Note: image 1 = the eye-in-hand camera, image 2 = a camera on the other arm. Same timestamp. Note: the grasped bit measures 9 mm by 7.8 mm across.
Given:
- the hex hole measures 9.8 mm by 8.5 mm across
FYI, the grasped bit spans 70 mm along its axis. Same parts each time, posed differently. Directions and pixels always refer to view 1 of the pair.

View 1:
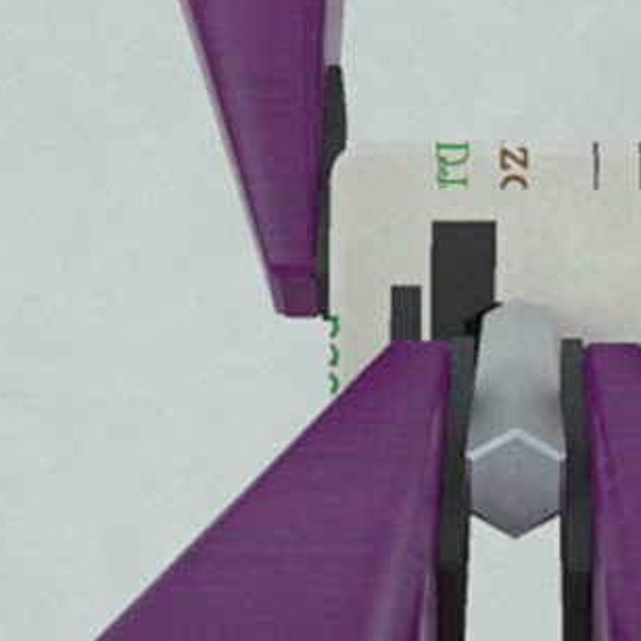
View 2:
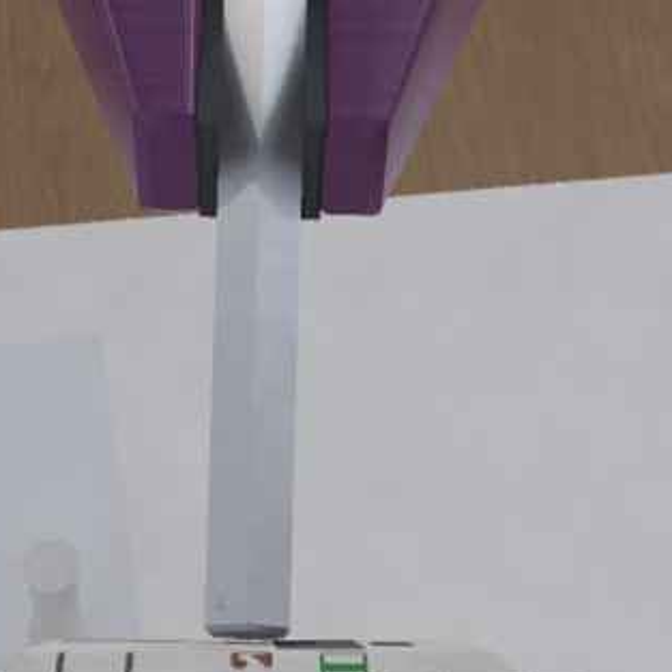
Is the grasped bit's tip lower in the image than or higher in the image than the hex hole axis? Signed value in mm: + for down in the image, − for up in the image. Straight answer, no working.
-1.0
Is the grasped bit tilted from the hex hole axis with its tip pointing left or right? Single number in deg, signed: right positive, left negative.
1.6
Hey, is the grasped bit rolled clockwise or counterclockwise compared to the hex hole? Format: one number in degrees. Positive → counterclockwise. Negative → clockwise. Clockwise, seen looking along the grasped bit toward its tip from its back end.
-0.2
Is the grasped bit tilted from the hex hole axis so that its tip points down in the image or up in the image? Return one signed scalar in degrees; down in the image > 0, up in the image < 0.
-8.7
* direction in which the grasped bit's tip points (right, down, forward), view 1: [0.02, -0.13, 0.99]

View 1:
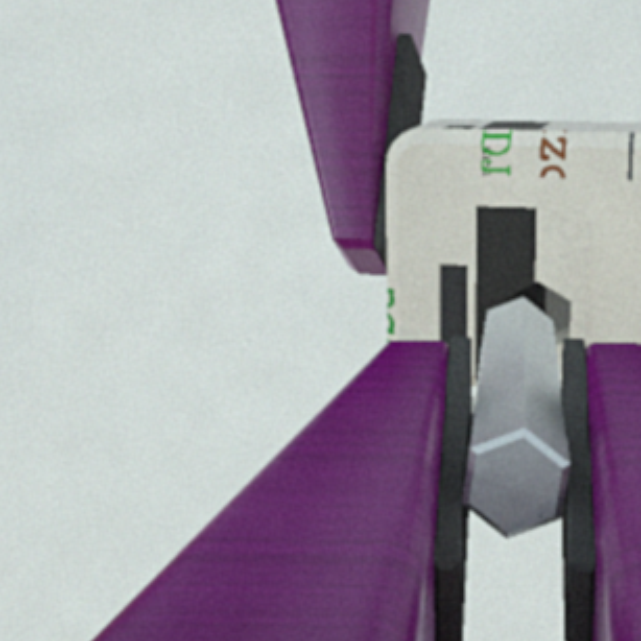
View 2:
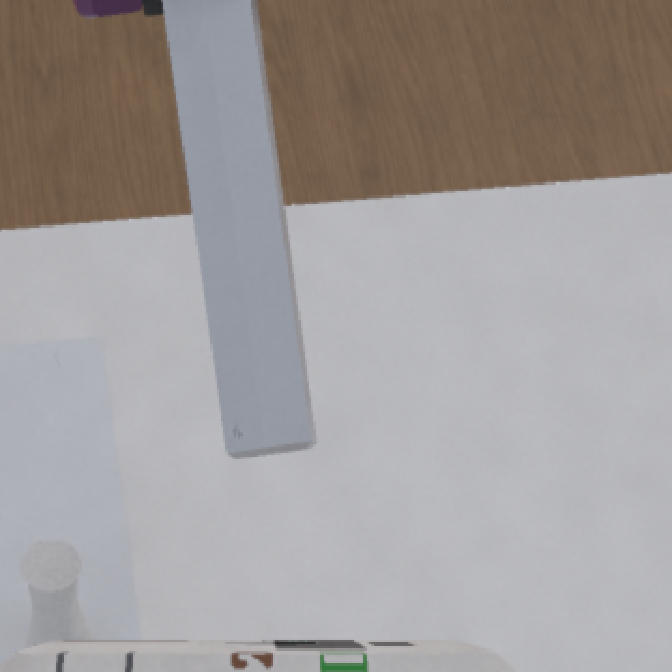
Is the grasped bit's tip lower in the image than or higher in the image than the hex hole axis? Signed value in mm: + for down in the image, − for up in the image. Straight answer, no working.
-1.7
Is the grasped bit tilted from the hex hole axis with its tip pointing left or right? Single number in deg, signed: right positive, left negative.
-8.0
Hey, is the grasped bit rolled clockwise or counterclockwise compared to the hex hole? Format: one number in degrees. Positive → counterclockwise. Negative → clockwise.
-8.5
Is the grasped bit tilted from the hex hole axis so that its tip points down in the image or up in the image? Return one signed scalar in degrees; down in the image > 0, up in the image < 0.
2.5
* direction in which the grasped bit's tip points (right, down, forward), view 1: [0.02, -0.13, 0.99]

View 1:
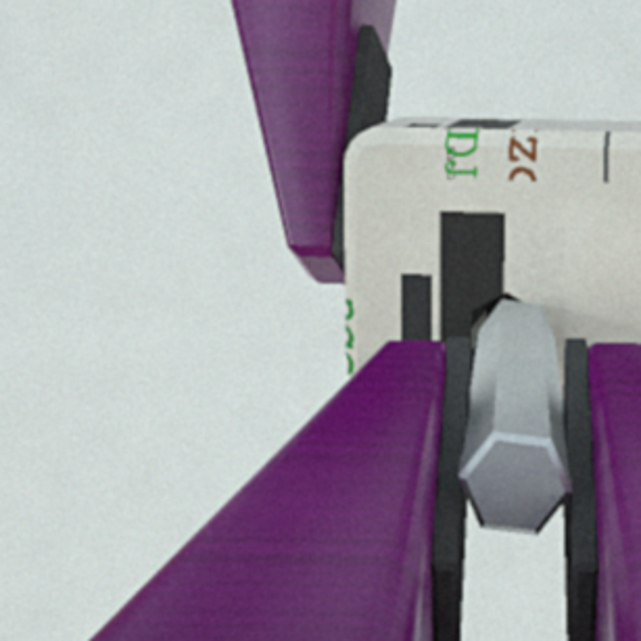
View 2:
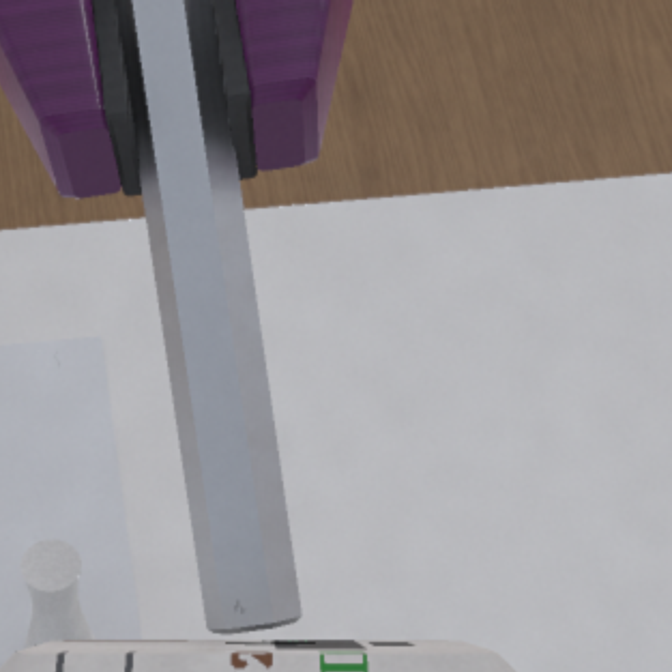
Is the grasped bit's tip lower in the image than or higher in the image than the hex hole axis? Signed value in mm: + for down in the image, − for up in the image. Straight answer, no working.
-0.1
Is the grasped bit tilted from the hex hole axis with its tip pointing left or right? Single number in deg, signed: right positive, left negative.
-8.3
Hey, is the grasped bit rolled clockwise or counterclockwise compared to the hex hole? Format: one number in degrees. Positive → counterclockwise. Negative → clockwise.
23.2
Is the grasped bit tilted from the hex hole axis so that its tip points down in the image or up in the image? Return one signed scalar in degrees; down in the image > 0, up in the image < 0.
2.7
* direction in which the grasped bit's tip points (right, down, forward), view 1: [0.02, -0.13, 0.99]

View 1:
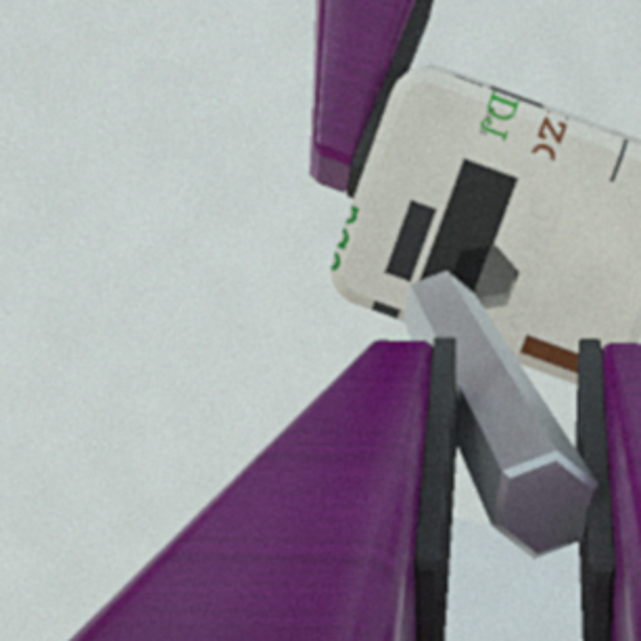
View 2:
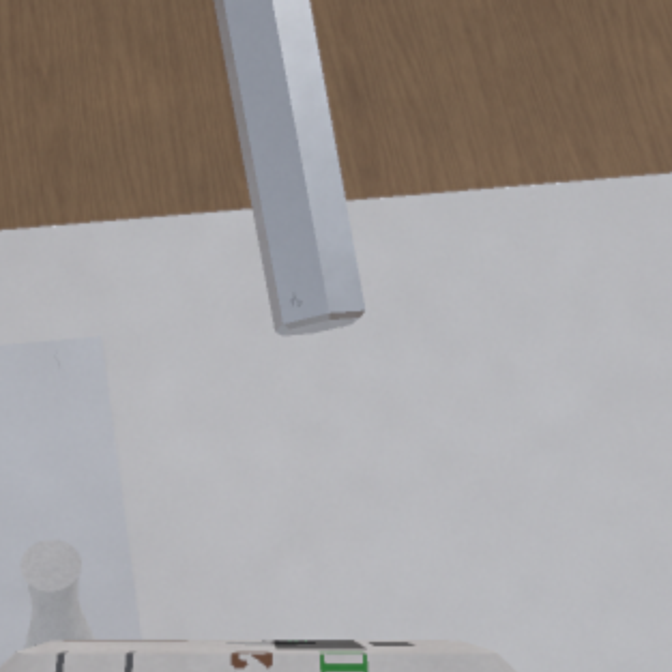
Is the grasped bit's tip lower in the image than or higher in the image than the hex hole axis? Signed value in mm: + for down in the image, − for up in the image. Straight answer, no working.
-1.2
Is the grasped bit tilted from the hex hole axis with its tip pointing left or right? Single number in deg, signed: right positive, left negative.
-10.1
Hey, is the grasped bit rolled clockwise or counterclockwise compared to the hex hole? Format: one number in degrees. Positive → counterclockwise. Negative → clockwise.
9.1
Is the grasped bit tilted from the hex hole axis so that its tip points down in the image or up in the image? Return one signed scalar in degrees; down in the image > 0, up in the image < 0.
-3.1
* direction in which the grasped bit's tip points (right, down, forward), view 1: [-0.15, -0.20, 0.97]
